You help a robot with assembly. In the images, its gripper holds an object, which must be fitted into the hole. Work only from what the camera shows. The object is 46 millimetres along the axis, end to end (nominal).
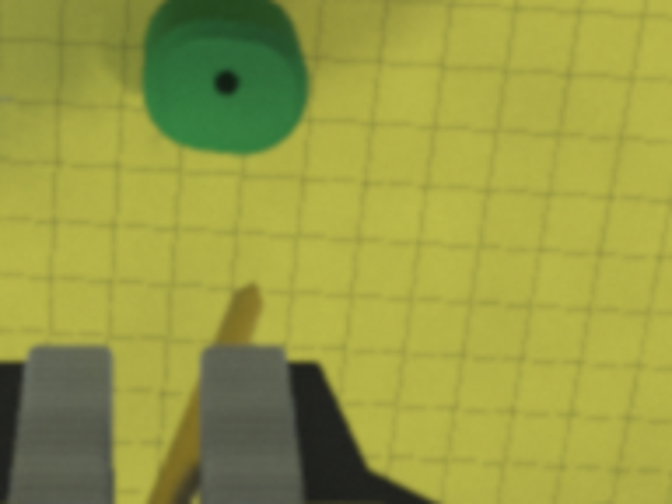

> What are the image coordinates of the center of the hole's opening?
[226, 83]
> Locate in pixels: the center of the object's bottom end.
[254, 284]
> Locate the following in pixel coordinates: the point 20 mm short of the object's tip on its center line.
[215, 384]
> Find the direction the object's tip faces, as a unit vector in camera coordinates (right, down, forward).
[0.20, -0.39, 0.90]
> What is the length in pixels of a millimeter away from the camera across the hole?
8.1
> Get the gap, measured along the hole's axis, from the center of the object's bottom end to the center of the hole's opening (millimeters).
60.4 mm
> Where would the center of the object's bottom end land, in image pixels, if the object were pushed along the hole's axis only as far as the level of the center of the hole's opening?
[227, 83]
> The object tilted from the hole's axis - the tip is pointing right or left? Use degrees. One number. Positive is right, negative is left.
11
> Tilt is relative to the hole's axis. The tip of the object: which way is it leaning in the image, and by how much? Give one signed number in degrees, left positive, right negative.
-11°
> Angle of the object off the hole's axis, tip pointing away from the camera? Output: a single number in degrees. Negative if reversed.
2
